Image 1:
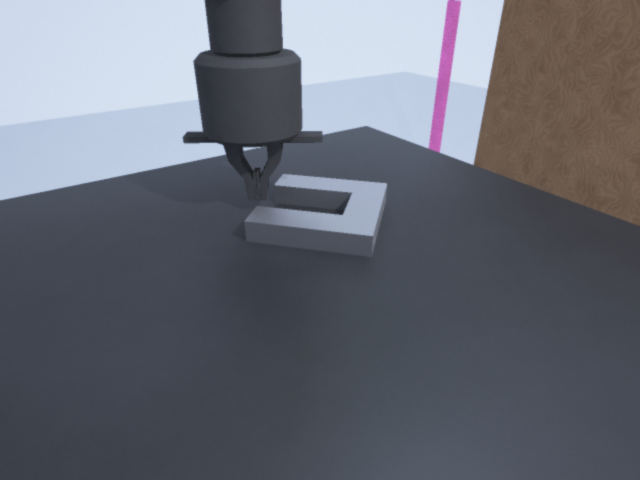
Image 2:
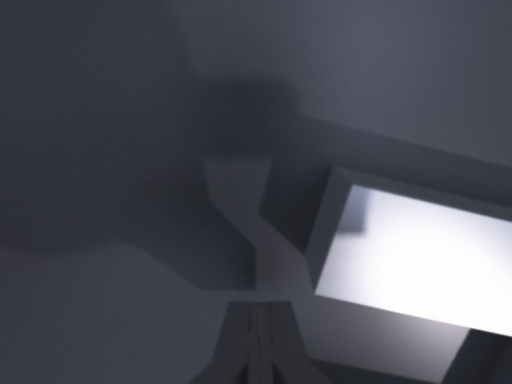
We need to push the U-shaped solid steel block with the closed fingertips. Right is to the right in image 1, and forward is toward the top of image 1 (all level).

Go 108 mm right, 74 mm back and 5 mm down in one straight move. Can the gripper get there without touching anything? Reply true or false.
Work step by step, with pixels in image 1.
Path of the gripper's tip: (258, 196) to (385, 242)
Height above the table: 13 mm to 8 mm
After 55 mm, a finger hits the U-shaped solid steel block at (295, 210).
Answer: false
